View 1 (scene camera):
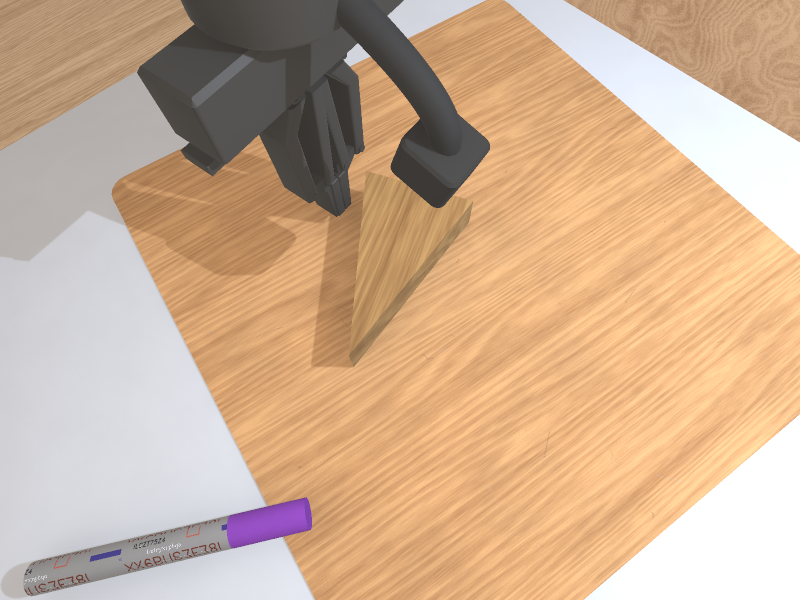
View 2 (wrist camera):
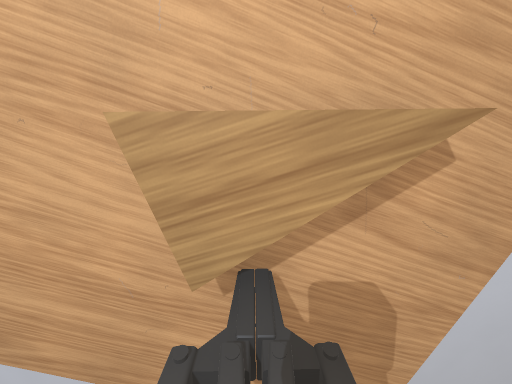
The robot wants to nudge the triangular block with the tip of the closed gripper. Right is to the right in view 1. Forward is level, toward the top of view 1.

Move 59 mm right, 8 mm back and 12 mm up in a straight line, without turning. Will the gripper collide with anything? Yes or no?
Yes
